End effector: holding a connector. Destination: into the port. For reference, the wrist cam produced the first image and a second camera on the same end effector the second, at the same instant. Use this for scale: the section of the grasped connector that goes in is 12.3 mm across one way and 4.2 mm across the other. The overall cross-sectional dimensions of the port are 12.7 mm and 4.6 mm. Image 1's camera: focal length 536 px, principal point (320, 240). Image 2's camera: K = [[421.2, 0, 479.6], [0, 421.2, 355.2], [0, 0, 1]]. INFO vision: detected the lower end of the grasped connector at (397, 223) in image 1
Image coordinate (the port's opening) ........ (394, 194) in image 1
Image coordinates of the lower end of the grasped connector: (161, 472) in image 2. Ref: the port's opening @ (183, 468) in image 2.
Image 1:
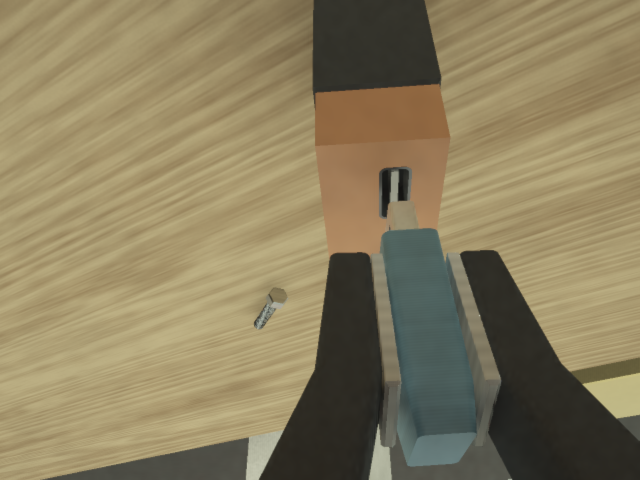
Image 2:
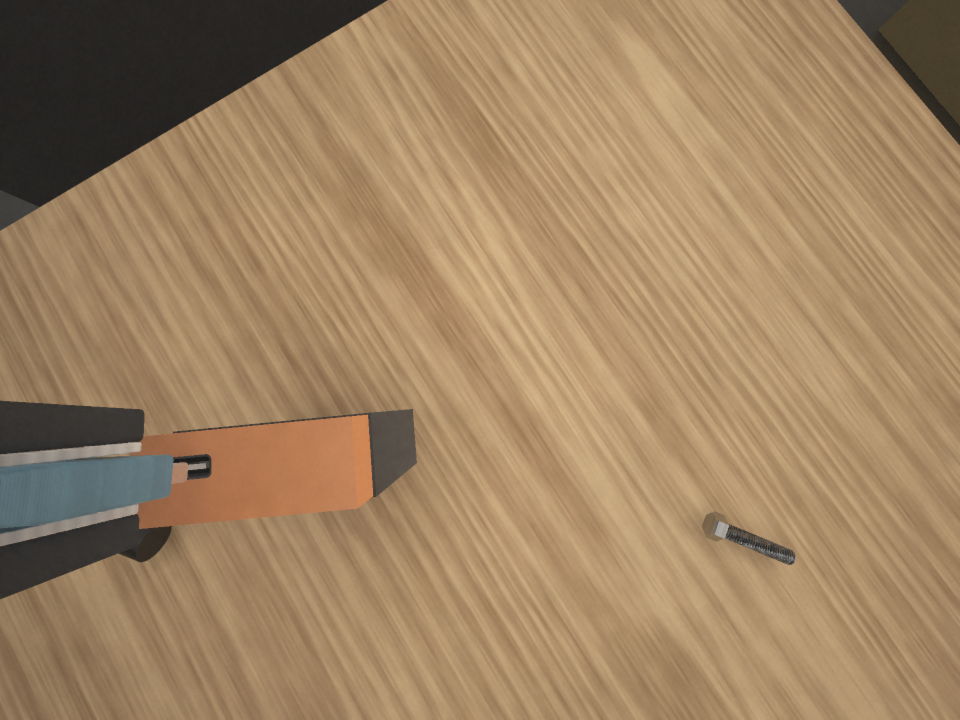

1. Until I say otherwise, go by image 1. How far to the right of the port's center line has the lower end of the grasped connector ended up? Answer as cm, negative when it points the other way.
0.0

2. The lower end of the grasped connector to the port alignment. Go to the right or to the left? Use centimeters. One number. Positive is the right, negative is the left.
0.0

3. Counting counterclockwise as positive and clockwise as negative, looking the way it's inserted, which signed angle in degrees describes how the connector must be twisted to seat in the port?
3°

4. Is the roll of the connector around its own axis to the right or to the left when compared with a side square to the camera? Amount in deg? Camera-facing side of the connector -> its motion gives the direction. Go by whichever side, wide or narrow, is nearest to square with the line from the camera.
11 degrees right

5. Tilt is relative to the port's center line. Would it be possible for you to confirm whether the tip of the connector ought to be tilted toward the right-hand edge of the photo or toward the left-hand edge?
It ought to be tilted toward the right-hand edge.

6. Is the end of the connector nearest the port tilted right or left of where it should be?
left

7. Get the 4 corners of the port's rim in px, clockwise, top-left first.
(382, 170), (409, 168), (406, 216), (381, 217)

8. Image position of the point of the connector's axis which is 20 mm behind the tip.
(417, 329)

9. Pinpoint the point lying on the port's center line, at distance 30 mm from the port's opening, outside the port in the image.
(412, 350)

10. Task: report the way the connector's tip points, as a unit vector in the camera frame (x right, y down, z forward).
[-0.06, -0.80, 0.60]

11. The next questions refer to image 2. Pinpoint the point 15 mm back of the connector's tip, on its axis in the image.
(99, 481)

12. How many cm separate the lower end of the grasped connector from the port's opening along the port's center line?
0.7 cm

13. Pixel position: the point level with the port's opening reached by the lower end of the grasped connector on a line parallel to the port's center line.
(183, 468)

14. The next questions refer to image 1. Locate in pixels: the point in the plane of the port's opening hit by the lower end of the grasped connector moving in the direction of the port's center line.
(394, 194)

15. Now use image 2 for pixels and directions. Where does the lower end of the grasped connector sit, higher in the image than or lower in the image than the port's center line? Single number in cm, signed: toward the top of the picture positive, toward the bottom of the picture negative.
0.0
